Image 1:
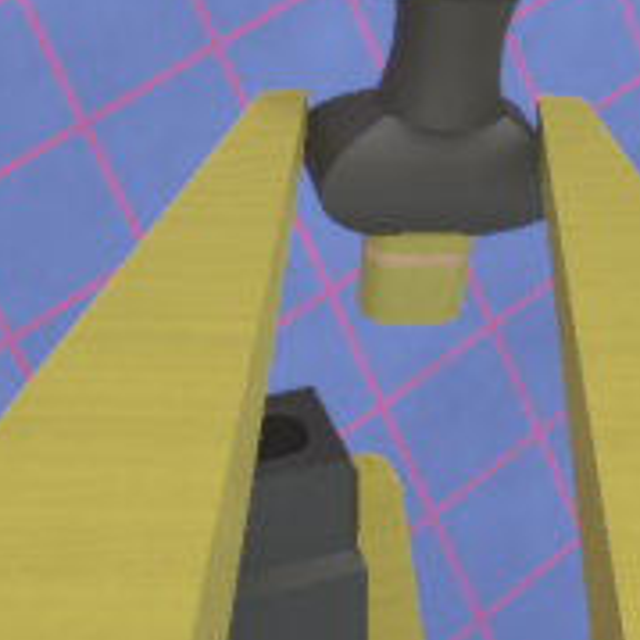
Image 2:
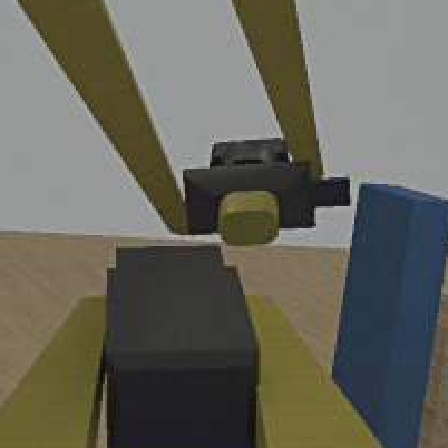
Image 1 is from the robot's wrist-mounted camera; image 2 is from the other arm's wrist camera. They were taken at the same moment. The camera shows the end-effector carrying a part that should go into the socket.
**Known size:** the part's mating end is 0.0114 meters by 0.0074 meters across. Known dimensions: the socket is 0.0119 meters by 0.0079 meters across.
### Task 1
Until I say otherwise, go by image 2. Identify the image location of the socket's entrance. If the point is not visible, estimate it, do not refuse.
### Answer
[168, 283]

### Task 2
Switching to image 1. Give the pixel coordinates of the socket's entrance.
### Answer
[252, 437]

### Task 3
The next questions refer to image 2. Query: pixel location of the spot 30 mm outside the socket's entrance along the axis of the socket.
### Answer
[161, 224]

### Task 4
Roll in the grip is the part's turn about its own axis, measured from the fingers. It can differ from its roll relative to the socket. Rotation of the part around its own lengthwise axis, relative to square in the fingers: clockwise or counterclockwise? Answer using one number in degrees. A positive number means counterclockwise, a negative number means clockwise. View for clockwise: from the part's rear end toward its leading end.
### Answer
+16

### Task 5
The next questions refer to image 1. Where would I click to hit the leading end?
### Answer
[407, 306]

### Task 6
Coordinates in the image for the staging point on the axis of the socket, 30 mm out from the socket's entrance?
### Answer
[249, 187]

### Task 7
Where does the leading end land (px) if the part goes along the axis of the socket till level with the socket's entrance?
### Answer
[405, 430]

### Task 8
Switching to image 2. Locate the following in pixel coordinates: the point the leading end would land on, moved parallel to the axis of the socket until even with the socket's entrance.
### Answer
[259, 258]

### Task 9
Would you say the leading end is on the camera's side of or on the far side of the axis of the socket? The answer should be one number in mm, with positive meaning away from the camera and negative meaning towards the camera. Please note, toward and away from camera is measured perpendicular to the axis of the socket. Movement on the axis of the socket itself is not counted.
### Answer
-0.8

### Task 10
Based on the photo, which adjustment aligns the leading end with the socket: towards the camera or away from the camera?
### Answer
away

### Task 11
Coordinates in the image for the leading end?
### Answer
[248, 228]

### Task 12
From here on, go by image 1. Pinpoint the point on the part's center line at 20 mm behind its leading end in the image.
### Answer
[433, 135]

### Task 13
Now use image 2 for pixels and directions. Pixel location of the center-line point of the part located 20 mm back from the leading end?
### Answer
[249, 193]

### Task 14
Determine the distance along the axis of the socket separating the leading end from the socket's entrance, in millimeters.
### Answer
15.2 mm

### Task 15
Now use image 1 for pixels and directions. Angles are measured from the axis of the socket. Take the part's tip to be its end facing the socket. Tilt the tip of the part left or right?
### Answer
Right

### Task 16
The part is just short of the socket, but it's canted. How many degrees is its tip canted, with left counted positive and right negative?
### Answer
+7°
